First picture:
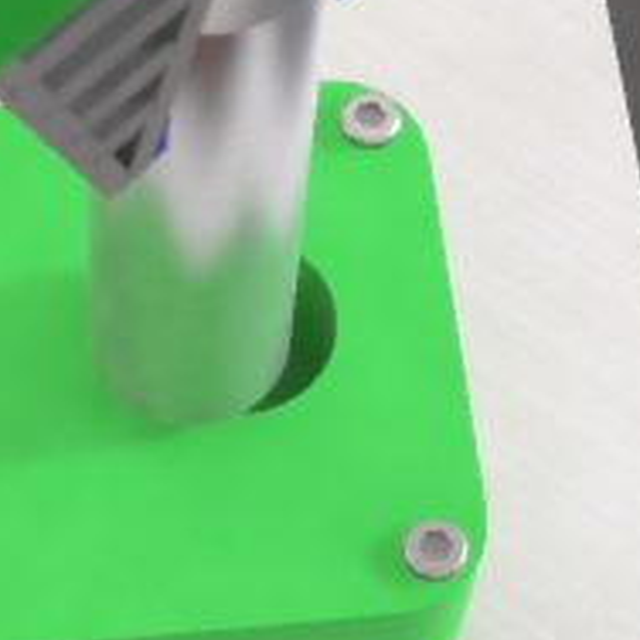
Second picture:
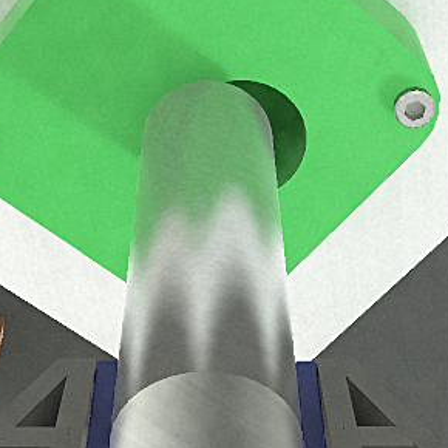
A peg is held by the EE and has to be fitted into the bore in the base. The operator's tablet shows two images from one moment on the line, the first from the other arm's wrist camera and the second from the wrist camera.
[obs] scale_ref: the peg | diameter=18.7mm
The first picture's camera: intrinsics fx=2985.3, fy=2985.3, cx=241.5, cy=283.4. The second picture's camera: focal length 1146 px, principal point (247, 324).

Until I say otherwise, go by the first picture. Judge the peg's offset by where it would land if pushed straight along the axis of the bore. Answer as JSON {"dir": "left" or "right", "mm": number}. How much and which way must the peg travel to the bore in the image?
{"dir": "right", "mm": 4.3}
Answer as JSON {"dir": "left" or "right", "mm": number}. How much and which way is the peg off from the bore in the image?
{"dir": "left", "mm": 4.3}
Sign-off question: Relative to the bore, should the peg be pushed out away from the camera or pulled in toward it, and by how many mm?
Out away from the camera, 2.9 mm
